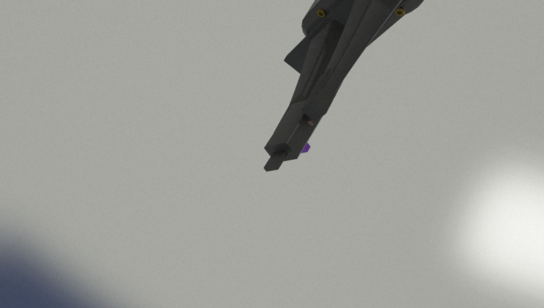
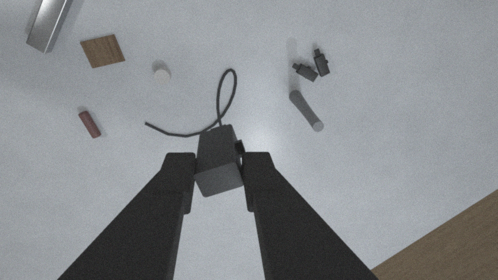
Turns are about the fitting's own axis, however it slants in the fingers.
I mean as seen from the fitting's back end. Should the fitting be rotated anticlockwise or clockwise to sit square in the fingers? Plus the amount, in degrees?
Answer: 19.6° clockwise
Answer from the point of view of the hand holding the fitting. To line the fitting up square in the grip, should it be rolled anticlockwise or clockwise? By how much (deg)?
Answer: 19.6° clockwise
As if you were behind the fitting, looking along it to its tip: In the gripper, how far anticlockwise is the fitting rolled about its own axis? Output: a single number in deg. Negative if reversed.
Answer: 19.6
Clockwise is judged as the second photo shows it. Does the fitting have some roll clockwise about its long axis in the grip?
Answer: no
